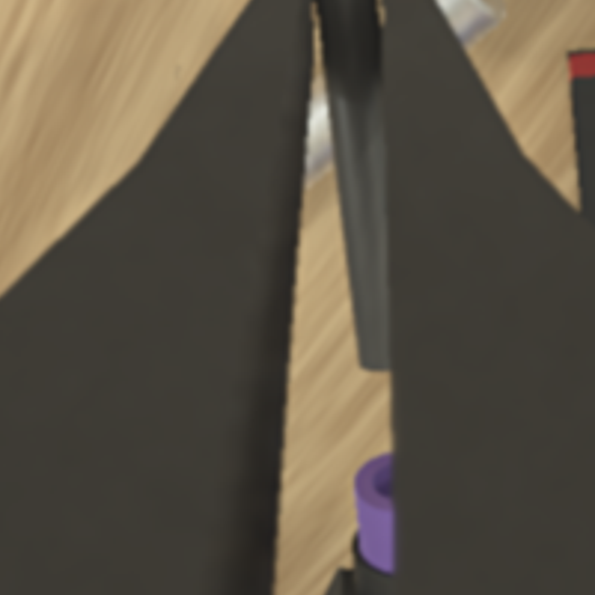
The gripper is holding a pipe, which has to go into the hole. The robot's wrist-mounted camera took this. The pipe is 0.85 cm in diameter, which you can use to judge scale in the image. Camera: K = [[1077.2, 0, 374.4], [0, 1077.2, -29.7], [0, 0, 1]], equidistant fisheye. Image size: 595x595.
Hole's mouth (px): (403, 480)
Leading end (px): (388, 360)
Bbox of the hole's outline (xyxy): [372, 460, 435, 500]
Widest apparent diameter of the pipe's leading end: 61 px
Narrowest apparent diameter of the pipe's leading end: 22 px
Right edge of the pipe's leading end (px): (418, 357)
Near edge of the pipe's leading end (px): (388, 372)
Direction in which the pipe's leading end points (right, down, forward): [0.11, 0.99, 0.03]
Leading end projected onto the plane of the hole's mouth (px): (398, 492)
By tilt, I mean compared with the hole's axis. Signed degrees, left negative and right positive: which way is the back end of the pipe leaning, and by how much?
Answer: -2°
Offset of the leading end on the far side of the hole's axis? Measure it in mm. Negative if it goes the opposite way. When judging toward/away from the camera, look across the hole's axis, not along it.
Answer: -2.8
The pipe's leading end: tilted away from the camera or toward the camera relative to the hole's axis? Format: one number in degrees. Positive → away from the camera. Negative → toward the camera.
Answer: -11
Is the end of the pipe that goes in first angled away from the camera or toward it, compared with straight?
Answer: toward
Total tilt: 11 degrees
